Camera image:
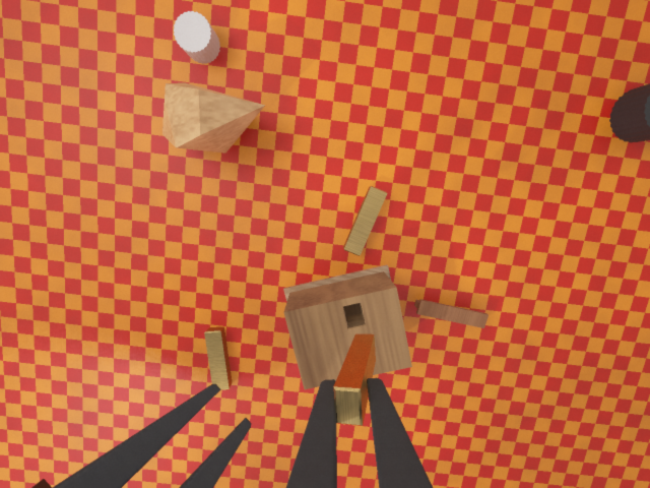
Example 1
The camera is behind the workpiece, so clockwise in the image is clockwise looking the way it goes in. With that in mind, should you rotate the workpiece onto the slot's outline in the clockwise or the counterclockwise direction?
Rotate it in the counterclockwise direction.
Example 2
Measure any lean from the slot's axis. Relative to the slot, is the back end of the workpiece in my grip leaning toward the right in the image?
No
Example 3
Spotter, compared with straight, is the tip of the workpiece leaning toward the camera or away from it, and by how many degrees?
Away from the camera, 8°
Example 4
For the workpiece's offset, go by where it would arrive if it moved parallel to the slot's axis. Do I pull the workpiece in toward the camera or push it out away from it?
Push it out away from the camera, 6.4 mm.
